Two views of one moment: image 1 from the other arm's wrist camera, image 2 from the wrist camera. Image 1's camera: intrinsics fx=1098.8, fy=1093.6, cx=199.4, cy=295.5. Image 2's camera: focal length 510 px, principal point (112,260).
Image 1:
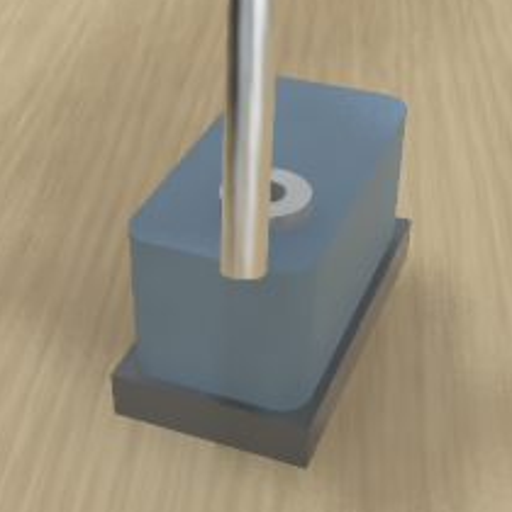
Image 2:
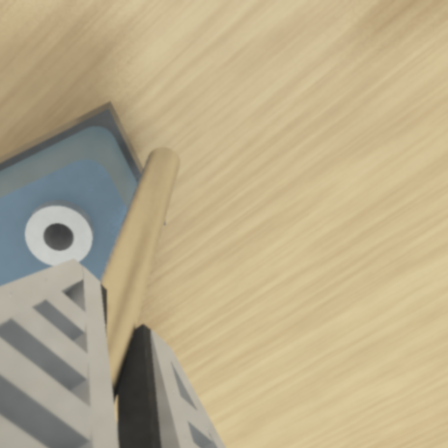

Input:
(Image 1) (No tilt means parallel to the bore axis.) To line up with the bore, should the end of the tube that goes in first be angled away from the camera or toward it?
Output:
away

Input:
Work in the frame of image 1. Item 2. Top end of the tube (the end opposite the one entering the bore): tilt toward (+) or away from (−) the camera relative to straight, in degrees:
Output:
-14°

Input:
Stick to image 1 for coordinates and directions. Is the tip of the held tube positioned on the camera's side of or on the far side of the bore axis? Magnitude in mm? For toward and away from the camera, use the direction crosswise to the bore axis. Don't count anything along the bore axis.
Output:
Camera's side, 31.2 mm

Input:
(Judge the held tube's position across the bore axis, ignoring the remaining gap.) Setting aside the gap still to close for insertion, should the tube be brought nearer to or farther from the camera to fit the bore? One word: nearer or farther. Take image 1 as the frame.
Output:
farther
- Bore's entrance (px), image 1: (265,191)
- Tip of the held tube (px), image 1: (243,270)
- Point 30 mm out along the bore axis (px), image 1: (269,29)
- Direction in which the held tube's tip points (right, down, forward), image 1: [-0.02, 0.92, 0.40]
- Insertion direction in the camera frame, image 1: [0.02, 0.79, 0.61]
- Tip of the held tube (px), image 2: (163,162)
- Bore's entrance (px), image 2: (58,237)
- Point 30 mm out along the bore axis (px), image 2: (35,307)
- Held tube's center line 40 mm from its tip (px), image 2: (122,286)
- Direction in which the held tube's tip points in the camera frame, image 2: [0.23, -0.60, 0.77]
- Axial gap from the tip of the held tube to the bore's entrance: 5.7 mm
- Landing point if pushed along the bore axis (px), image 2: (162,154)
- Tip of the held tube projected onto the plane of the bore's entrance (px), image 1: (243,300)

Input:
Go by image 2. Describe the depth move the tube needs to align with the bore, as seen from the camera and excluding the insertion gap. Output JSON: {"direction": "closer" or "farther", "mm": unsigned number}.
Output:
{"direction": "farther", "mm": 23.7}

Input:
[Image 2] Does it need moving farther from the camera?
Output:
Yes.
